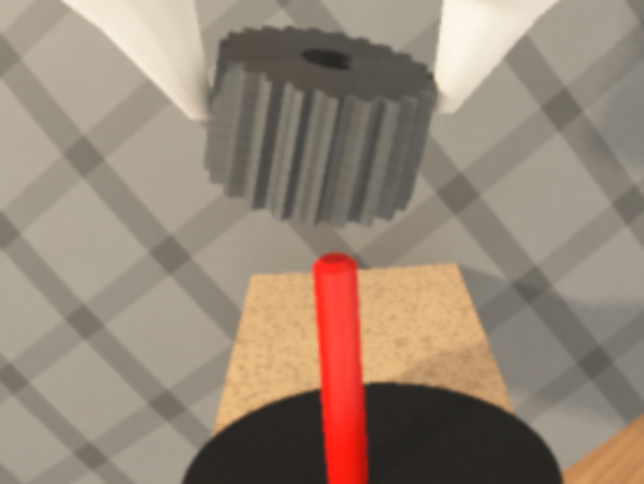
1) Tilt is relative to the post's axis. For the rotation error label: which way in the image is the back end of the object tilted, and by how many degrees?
Right, 13.3°
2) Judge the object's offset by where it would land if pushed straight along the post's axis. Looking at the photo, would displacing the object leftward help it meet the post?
No
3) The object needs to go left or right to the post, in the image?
Right
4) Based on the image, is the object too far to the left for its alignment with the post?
Yes
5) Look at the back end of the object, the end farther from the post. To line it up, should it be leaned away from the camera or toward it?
Away
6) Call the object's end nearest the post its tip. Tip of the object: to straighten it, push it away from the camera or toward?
Toward
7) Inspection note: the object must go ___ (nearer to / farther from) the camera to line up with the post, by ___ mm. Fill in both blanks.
Nearer to, 11 mm
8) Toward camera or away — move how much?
11 mm toward the camera.
